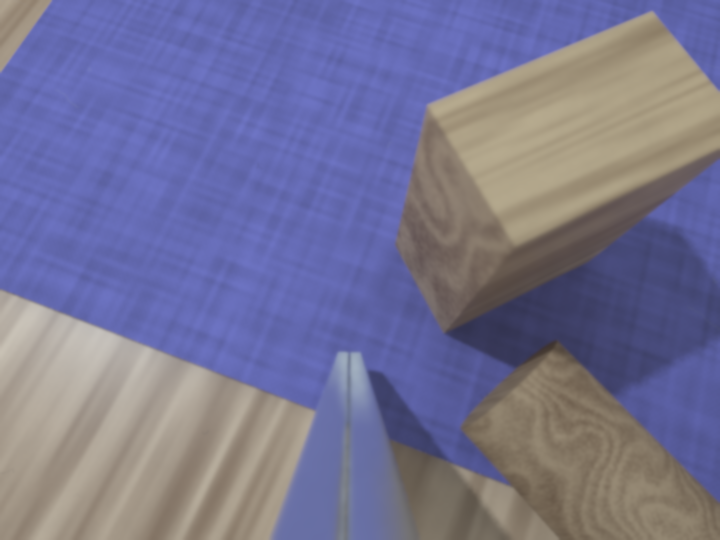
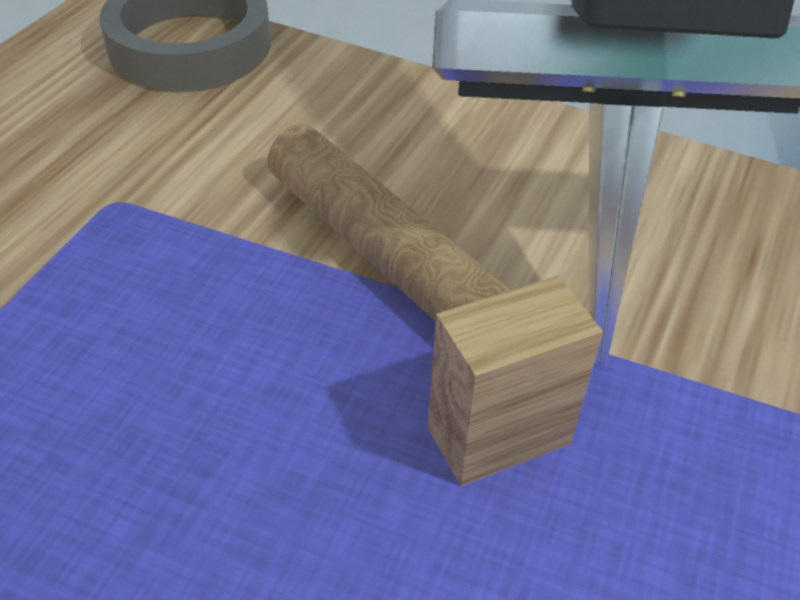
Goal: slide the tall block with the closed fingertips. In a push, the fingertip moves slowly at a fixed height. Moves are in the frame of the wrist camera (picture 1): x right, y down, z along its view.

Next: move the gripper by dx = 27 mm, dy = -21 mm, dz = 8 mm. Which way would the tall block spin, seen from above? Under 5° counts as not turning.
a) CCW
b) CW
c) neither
c

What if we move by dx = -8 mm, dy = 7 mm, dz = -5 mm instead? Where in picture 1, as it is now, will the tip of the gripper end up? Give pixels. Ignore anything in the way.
(318, 402)
